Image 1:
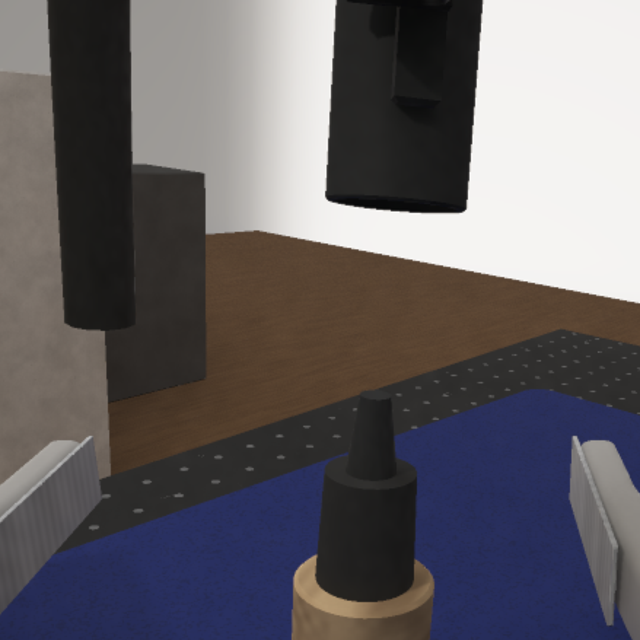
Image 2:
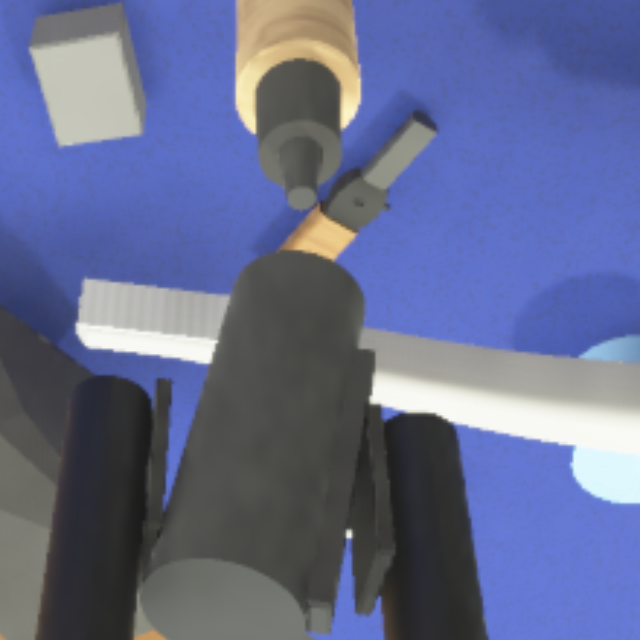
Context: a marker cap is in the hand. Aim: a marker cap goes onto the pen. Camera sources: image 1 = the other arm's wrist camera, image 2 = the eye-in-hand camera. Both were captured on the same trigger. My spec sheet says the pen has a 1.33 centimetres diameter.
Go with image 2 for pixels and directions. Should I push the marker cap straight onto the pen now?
Not yet. Tilt the marker cap's tail end 10° right and 2° farther from the camera, pivoting on its leading end. Move the marker cap 0.9 mm right and 1.3 mm farther from the camera. Then slide it straight on.
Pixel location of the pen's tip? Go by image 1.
(375, 394)
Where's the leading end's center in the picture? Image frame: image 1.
(396, 206)
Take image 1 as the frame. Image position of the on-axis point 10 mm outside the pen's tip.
(380, 316)
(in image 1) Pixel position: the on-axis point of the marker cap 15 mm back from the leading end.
(405, 73)
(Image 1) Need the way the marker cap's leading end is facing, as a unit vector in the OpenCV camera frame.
[-0.08, 0.99, 0.15]
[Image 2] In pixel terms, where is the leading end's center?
(298, 302)
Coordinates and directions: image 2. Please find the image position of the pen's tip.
(301, 198)
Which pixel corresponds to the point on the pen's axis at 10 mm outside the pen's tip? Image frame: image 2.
(303, 243)
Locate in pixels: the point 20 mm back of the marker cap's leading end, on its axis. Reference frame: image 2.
(271, 411)
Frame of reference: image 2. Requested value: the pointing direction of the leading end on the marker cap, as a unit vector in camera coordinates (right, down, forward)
[0.27, -0.67, 0.69]
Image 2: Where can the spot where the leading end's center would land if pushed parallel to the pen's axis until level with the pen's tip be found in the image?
(294, 191)
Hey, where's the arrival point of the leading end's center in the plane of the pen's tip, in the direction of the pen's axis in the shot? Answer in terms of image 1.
(384, 392)
